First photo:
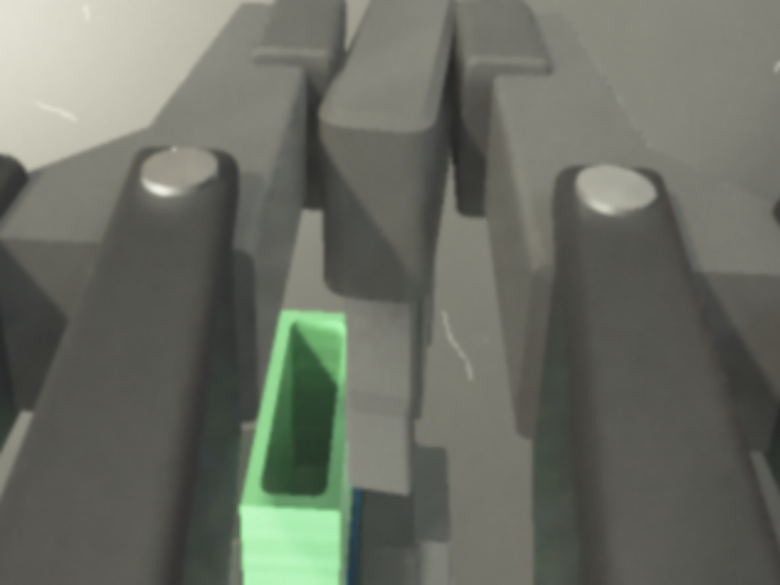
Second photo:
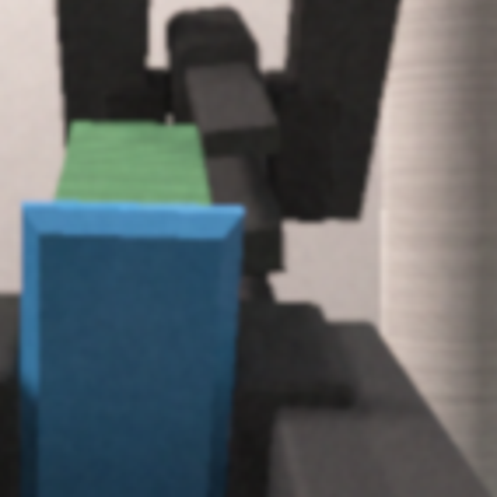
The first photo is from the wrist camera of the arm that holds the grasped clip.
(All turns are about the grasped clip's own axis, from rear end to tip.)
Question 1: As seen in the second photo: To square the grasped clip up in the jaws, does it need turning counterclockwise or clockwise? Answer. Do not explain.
Clockwise

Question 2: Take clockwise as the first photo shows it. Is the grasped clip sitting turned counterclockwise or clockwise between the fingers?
Clockwise
